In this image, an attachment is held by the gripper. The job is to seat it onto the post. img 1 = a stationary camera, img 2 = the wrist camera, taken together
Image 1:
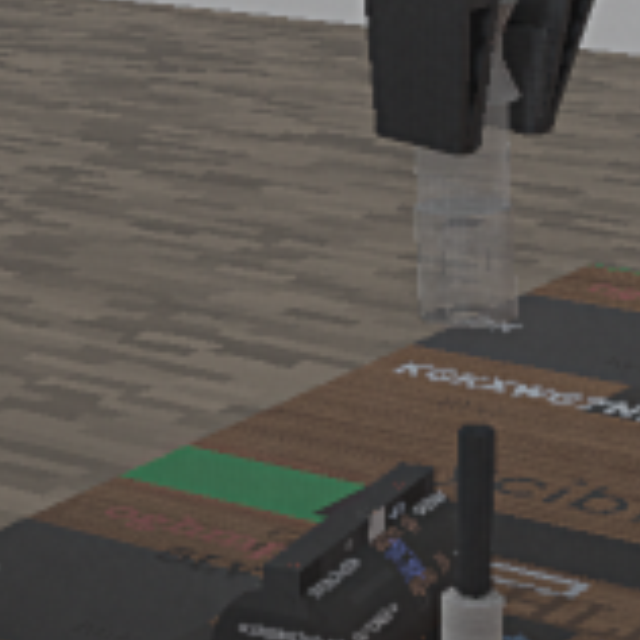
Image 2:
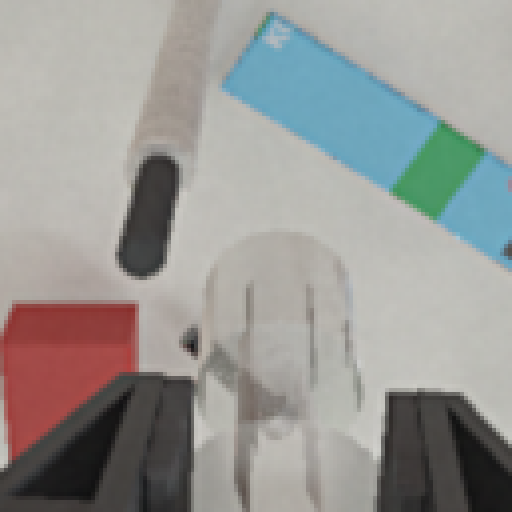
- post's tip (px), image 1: (477, 426)
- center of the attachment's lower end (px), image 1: (467, 317)
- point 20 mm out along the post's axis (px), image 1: (480, 300)
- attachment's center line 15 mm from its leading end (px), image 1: (464, 217)
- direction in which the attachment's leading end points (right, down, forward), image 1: [0.09, 0.98, 0.19]
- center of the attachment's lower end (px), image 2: (279, 295)
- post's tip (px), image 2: (140, 258)
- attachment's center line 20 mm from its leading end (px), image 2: (280, 416)
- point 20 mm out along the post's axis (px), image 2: (122, 343)
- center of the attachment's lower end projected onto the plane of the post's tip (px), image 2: (278, 208)
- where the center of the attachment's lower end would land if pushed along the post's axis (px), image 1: (464, 459)
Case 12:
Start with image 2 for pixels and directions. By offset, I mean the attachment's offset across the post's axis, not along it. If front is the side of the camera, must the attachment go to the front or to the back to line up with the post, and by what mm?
To the back, 7.7 mm.
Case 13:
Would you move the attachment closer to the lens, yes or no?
No
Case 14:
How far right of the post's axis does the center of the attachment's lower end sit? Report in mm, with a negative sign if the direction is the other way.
+14.2
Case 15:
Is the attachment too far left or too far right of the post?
right
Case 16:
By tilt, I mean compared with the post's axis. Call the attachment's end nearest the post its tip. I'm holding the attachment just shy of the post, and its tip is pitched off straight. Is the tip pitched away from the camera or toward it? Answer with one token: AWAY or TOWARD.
TOWARD
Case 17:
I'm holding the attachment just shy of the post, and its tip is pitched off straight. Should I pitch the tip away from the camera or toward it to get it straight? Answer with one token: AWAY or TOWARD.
AWAY
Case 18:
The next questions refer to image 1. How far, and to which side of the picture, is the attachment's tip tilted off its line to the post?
3° to the right
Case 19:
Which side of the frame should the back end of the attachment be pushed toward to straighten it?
Right
